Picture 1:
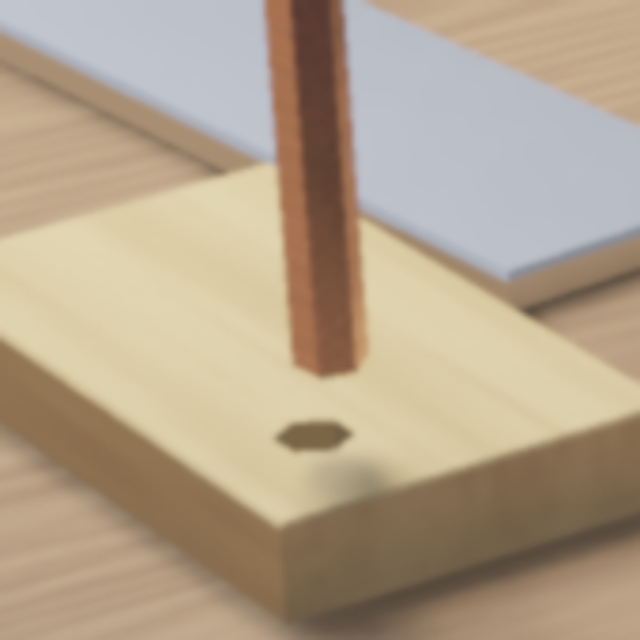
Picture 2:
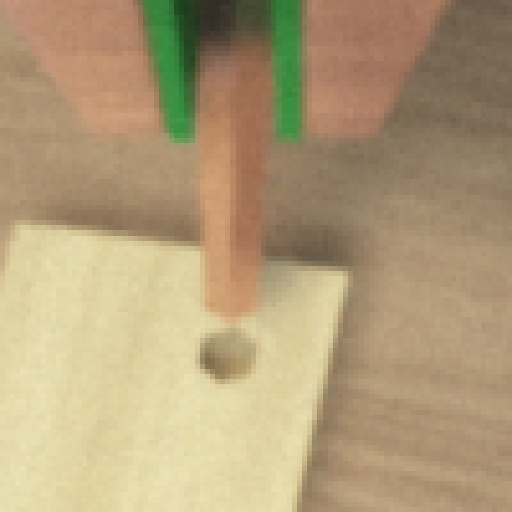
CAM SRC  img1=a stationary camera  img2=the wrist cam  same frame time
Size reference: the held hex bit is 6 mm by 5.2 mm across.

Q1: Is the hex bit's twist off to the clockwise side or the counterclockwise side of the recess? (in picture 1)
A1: counterclockwise
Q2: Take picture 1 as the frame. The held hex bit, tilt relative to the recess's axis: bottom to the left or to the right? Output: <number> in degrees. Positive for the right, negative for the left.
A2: 1
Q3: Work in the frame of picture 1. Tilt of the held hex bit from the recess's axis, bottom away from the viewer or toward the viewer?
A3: Away
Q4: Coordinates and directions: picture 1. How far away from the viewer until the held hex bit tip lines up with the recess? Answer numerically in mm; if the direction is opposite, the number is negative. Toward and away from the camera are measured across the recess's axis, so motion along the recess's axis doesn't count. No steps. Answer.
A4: 3
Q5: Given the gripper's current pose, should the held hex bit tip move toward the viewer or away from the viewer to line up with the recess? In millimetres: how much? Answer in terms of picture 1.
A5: 3 mm away
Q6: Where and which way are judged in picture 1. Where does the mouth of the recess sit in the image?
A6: (314, 435)
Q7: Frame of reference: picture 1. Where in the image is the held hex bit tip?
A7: (330, 363)
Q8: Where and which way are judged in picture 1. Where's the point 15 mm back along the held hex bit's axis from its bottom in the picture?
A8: (317, 185)
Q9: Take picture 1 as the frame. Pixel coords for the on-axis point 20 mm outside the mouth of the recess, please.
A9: (298, 194)
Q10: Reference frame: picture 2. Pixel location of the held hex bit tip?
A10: (231, 298)
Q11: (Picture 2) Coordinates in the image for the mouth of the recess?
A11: (227, 354)
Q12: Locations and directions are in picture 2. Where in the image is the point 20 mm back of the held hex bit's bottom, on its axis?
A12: (232, 198)
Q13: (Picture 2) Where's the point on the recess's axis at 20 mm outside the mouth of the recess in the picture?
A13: (217, 272)
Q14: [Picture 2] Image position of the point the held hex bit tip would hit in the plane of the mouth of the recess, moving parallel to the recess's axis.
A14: (234, 326)
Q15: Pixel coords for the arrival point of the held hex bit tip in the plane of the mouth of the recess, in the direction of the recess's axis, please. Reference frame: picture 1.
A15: (336, 449)
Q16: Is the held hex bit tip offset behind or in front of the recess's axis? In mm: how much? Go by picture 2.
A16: 3 mm behind
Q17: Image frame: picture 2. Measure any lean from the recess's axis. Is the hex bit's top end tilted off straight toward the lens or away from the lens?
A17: Away from the lens, 2 degrees.
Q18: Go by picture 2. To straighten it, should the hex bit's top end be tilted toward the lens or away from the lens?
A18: Toward the lens, 2 degrees.
